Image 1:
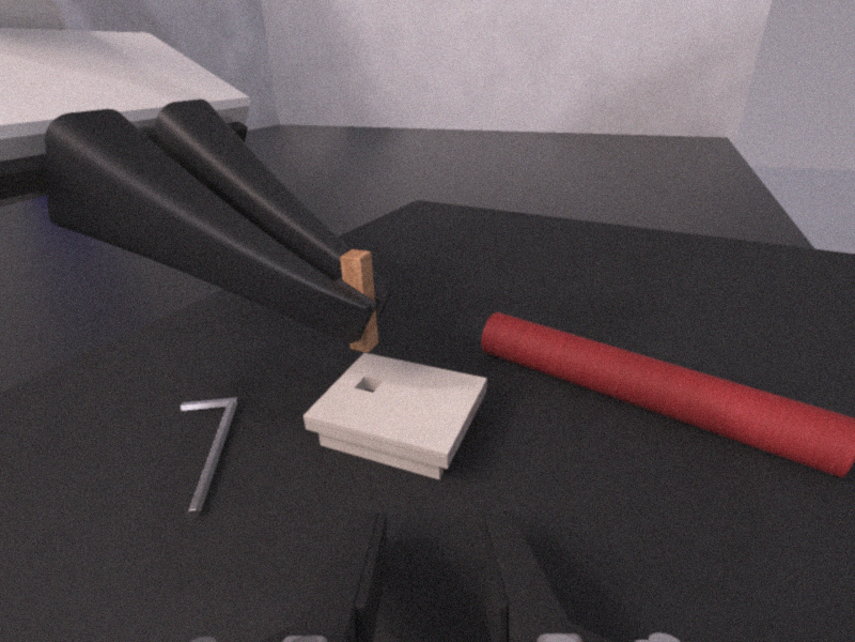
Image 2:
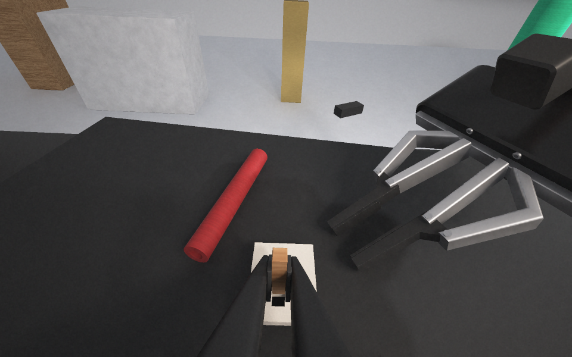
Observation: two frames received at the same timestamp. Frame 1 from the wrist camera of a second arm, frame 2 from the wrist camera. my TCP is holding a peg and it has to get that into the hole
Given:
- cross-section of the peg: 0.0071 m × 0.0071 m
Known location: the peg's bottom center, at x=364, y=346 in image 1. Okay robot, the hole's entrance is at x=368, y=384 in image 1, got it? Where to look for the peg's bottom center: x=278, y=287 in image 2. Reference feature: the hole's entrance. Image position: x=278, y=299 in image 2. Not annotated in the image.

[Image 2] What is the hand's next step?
It's lined up and straight, so slide it straight in.
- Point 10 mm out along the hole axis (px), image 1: x=366, y=361
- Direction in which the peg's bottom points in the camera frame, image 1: [0.02, 0.88, 0.47]
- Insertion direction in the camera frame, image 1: [0.02, 0.88, 0.47]
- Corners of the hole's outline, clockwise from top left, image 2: x=272, y=292, x=285, y=292, x=284, y=306, x=271, y=306
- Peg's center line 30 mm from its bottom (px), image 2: x=279, y=259
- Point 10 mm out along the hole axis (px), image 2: x=278, y=292
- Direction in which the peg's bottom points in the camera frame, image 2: [-0.04, 0.75, 0.66]
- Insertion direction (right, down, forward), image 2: [-0.04, 0.76, 0.65]
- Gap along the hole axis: 16 mm
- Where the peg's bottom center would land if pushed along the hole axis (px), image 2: x=278, y=299
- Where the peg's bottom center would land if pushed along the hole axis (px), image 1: x=368, y=384
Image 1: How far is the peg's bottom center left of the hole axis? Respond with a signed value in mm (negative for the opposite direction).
0
